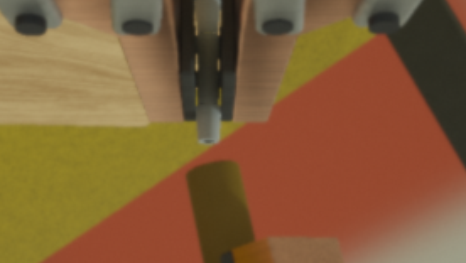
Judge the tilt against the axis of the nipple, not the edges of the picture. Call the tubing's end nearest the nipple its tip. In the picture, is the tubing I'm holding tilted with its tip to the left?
Yes

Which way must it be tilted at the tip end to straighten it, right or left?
right

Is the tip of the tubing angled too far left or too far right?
Too far left

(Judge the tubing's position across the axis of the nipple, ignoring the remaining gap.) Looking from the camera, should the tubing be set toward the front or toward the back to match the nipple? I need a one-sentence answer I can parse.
It should be set toward the back.

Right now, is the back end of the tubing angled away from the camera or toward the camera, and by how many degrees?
Toward the camera, 3 degrees

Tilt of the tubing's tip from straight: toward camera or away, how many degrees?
Away, 3°
